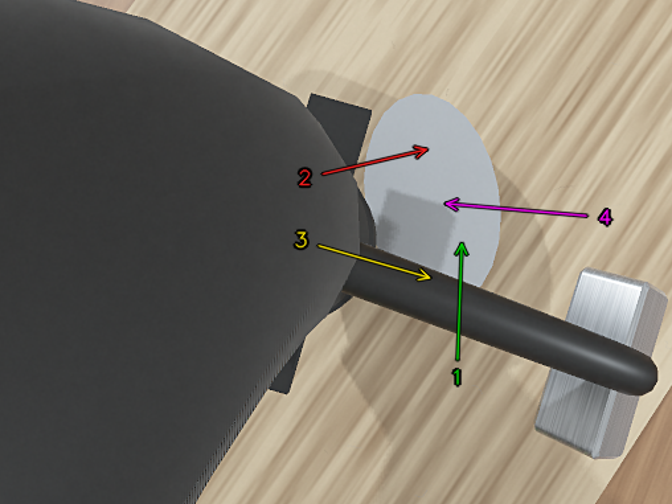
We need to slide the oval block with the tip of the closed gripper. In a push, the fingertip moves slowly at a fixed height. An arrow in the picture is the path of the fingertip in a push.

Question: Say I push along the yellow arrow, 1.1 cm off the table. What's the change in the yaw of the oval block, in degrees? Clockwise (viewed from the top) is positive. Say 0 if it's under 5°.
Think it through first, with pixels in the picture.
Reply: The push goes from [318, 245] to [429, 277].
In the picture, it goes mostly right.
The center of mass is at [430, 201].
The push's line passes below the center of mass.
Pushing right, below the center of mass, turns it counterclockwise.
Answer: -38
